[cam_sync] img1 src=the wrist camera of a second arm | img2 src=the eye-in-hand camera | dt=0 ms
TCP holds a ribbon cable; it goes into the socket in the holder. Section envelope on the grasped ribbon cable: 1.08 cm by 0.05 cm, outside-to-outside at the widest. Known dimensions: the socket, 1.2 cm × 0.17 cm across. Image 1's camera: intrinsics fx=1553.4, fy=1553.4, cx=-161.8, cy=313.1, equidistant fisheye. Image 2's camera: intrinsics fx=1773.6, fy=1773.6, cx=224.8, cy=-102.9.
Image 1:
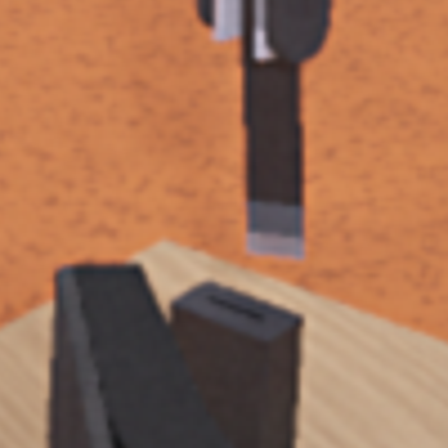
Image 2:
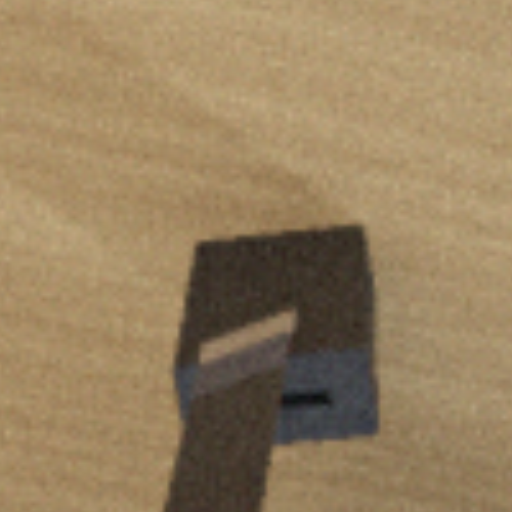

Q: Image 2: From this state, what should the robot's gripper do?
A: Swing the ribbon cable's back end 3° to the right, pivoting on its leading end. Turn it 18° clockwise, as seen from its back end. Move the ribbon cable 3.6 mm to the right and 12.0 mm away from the viewer. Then slide it straight in.
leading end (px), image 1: (275, 256)
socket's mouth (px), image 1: (236, 307)
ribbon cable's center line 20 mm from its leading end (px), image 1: (273, 149)
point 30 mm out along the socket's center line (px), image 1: (239, 145)
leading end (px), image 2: (248, 328)
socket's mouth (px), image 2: (274, 403)
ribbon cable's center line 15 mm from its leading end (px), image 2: (231, 412)
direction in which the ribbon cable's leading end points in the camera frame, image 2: [0.12, -0.31, 0.94]
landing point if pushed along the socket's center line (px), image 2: (251, 305)
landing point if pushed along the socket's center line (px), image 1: (274, 280)

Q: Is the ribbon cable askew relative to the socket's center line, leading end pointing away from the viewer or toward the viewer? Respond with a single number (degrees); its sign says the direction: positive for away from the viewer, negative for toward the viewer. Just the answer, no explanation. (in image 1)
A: -2
